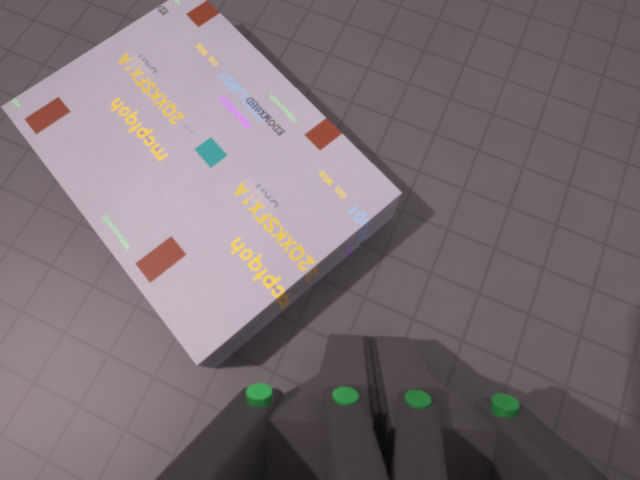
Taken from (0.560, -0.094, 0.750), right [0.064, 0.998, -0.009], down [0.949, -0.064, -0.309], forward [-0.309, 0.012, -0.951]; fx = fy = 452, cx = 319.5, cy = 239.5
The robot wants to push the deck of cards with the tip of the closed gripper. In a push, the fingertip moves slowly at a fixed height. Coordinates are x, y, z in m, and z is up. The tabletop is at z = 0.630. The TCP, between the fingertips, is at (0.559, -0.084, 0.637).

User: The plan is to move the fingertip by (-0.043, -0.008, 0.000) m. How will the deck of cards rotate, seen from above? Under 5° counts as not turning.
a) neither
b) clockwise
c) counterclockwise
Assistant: c
